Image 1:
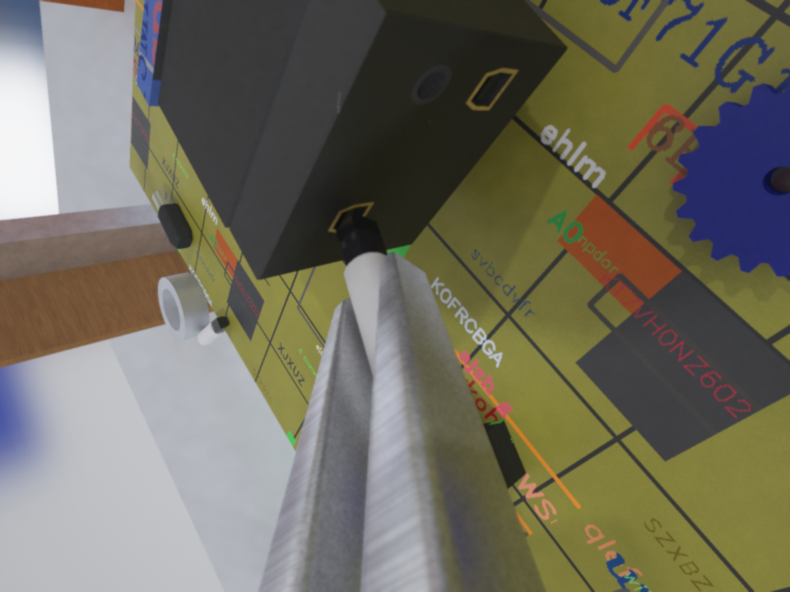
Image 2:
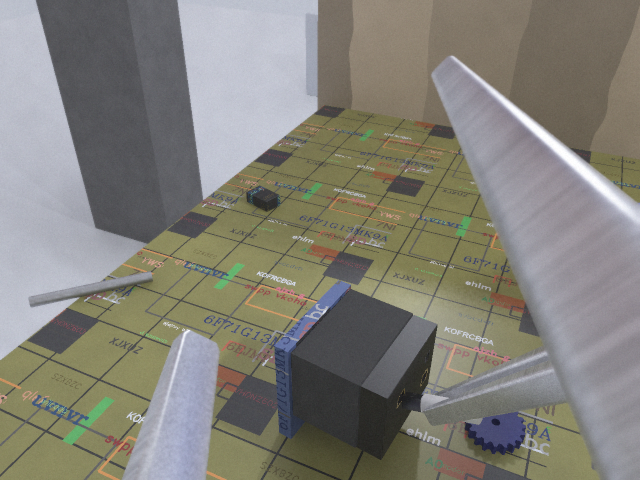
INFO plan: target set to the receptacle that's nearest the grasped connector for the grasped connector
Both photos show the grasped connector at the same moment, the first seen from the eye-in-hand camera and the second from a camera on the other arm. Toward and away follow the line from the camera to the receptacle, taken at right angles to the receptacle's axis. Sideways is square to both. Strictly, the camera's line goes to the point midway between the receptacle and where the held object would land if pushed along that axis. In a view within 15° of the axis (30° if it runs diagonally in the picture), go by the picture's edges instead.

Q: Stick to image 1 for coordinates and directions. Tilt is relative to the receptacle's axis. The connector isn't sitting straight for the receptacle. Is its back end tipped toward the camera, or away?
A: Toward
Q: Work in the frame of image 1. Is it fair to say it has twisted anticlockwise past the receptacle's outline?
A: No
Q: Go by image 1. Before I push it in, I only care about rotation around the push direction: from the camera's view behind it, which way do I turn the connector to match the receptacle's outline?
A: Counterclockwise
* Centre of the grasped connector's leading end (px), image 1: [354, 226]
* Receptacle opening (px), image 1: [349, 218]
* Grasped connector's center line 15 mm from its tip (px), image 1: [370, 277]
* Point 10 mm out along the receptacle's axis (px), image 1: [370, 251]
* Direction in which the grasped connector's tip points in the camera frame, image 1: [-0.28, -0.82, 0.49]
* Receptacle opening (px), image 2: [401, 397]
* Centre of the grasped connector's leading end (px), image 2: [404, 399]
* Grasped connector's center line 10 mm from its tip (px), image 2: [420, 402]
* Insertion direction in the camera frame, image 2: [-0.85, -0.30, 0.43]
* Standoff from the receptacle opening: 2.3 mm
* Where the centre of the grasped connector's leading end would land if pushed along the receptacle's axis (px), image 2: [400, 397]
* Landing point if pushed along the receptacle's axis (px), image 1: [349, 219]
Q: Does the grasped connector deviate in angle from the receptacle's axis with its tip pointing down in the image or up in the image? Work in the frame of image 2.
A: Down
